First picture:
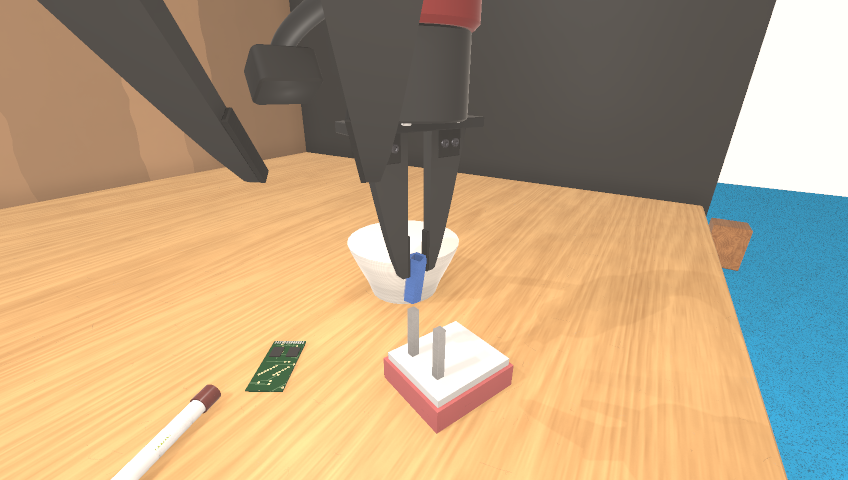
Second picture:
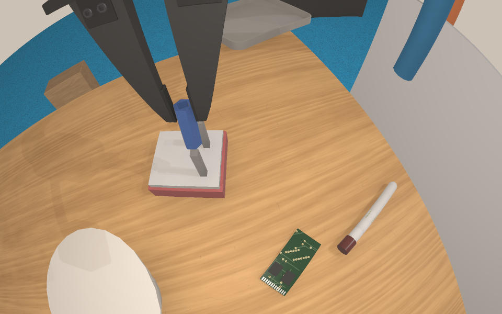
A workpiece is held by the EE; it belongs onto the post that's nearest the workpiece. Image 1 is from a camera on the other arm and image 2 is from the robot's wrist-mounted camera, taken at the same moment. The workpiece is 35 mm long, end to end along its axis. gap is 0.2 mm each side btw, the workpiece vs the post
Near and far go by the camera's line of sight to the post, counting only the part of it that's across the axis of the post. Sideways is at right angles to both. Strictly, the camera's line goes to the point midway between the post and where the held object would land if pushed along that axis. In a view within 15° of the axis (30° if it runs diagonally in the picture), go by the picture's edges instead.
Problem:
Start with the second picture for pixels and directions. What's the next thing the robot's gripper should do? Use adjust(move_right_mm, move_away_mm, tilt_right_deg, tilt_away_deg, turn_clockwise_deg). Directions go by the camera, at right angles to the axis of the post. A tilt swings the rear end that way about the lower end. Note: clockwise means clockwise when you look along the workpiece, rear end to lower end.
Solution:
adjust(-2.3, -0.2, -5, -10, 28)
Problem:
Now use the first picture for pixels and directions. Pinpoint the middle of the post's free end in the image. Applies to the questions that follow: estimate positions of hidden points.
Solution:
[413, 309]
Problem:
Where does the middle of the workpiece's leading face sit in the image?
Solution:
[411, 298]
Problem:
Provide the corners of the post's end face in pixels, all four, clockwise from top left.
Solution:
[407, 308], [414, 306], [419, 309], [412, 312]
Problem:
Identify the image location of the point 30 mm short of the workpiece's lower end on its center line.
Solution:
[416, 263]
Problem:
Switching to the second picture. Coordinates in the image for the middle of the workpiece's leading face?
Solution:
[193, 143]
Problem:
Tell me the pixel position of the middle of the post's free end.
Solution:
[193, 152]
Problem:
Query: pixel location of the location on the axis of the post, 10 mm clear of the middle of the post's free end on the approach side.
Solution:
[190, 145]
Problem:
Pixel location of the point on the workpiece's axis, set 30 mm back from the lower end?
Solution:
[184, 111]
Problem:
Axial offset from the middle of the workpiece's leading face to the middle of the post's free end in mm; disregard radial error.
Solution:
10.8 mm
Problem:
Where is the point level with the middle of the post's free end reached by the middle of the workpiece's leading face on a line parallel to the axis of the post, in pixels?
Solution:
[196, 150]
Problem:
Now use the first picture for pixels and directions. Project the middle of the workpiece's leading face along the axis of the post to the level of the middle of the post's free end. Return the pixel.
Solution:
[412, 311]
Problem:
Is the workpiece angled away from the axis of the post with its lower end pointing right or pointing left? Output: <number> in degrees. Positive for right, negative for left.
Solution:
-6
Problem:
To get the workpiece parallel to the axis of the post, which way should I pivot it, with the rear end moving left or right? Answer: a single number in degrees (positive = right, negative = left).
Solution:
-6
